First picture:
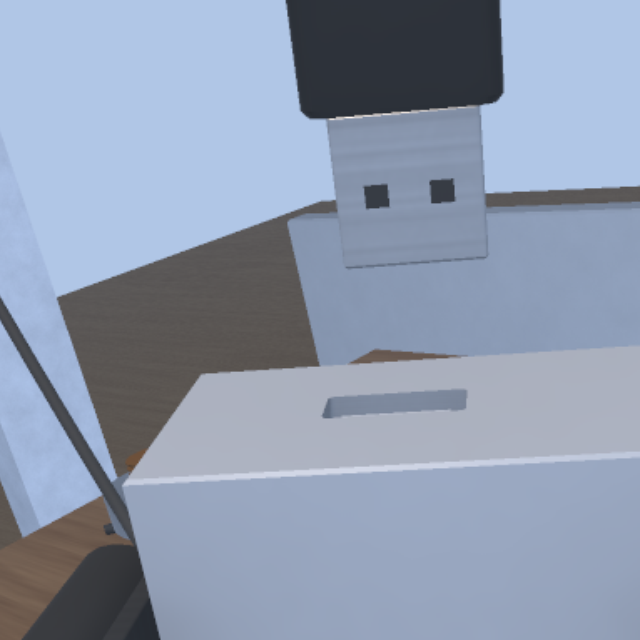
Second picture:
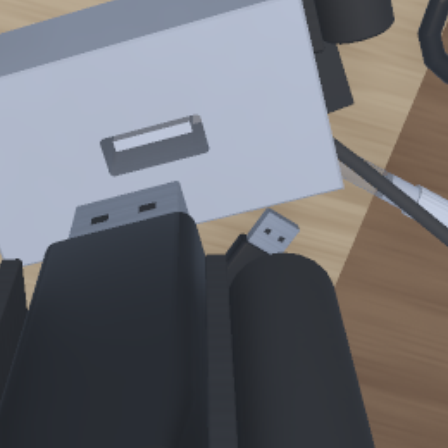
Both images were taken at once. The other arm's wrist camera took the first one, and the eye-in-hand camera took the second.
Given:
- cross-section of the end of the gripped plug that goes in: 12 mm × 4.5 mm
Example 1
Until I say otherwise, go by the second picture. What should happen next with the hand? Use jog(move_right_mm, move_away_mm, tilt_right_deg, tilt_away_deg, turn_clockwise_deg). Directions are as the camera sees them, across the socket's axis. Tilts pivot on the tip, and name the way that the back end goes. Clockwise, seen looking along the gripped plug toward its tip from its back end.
jog(1.6, -3.5, 0, 0, 0)

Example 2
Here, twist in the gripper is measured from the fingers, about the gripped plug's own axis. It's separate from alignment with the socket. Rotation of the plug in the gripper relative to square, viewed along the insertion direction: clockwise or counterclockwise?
Counterclockwise

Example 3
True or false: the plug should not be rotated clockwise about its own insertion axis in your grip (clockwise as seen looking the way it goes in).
False

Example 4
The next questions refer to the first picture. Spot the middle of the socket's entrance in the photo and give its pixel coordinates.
(395, 403)

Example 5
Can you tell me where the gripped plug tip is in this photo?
(417, 257)

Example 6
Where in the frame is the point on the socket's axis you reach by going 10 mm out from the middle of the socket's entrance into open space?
(383, 291)

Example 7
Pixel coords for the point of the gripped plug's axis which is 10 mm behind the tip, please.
(406, 133)

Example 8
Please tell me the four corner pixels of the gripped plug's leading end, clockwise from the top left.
(350, 256), (488, 246), (488, 259), (343, 270)

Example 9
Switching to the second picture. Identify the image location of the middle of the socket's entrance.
(154, 145)

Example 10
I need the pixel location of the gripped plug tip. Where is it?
(132, 210)

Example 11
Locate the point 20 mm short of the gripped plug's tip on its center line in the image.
(120, 295)

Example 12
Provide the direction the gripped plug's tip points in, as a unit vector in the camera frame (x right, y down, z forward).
[0.09, -0.43, 0.90]

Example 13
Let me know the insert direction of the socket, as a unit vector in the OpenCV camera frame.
[0.09, -0.43, 0.90]

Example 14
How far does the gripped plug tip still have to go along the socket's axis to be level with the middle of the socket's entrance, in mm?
12.0 mm

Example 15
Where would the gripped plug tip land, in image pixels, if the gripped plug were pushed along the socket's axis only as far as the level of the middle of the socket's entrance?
(137, 171)

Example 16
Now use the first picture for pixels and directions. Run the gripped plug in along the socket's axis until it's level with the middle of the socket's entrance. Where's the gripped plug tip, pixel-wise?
(429, 390)
